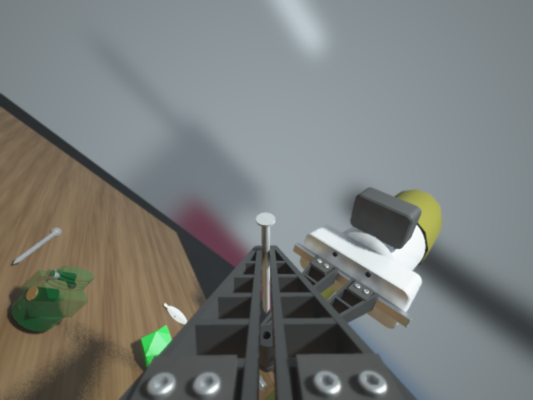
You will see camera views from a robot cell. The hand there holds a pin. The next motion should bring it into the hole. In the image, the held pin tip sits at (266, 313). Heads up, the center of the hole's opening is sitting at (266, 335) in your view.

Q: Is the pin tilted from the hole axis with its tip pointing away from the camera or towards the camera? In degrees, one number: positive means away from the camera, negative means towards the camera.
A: +2
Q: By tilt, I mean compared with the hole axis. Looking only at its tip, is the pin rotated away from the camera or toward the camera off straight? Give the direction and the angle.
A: Away from the camera, 2°
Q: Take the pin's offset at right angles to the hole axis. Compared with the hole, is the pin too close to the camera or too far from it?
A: Too far
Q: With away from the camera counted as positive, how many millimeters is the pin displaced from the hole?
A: 2.4 mm
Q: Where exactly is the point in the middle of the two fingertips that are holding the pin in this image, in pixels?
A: (265, 252)
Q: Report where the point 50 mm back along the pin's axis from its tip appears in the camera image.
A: (265, 258)
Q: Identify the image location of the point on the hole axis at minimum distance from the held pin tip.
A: (266, 317)
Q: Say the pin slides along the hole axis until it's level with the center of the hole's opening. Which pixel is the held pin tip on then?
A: (266, 331)
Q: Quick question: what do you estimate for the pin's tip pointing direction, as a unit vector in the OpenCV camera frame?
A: [0.00, 0.80, 0.60]
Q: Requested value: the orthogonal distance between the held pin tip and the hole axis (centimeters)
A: 0.24 cm
